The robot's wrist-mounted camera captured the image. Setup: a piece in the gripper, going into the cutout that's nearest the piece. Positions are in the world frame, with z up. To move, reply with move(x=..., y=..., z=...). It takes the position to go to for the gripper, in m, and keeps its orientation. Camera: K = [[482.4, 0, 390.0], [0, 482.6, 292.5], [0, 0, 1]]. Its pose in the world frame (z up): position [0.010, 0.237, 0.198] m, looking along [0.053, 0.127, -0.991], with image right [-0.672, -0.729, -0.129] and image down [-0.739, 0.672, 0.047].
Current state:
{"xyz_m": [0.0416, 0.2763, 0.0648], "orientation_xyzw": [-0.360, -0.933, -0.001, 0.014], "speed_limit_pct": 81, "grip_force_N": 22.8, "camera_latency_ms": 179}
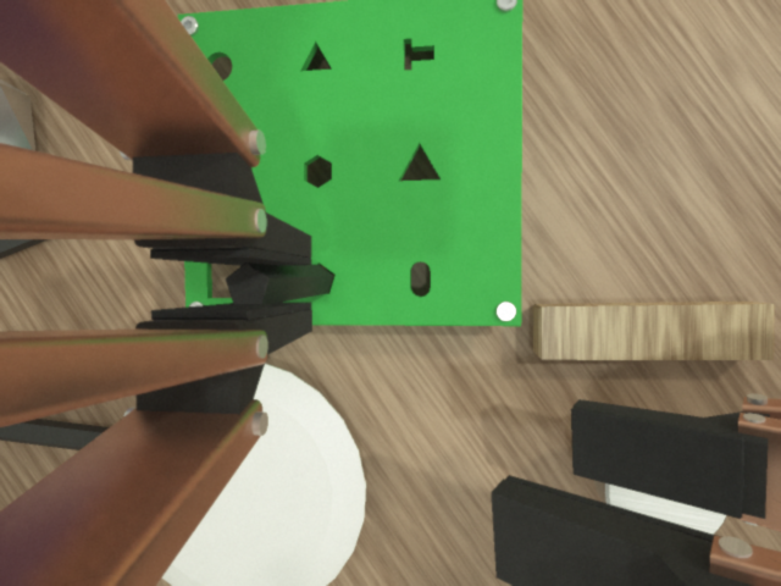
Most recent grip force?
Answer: 22.8 N
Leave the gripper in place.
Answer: move(x=0.0416, y=0.2763, z=0.0648)
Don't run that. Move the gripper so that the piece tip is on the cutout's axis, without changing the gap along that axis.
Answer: move(x=0.0417, y=0.2761, z=0.0648)
